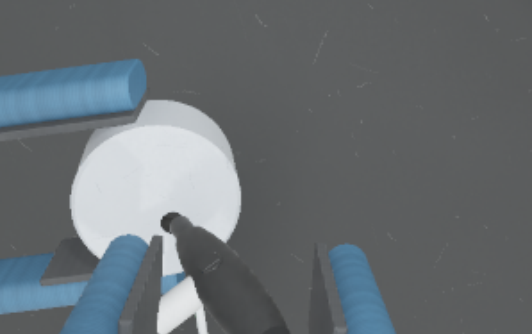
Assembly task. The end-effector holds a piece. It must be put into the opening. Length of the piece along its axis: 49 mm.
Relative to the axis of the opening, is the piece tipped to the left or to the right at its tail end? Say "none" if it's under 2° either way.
right
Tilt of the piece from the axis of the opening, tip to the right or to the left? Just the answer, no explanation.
left
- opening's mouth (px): [172, 222]
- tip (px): [179, 225]
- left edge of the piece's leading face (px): [169, 227]
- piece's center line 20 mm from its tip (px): [223, 281]
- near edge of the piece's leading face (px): [179, 215]
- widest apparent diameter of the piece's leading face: 22 px
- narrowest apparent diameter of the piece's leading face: 18 px
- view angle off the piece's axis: 34°
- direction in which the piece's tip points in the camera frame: [-0.51, -0.31, 0.80]
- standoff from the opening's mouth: 0.1 cm
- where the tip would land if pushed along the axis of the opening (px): [179, 222]
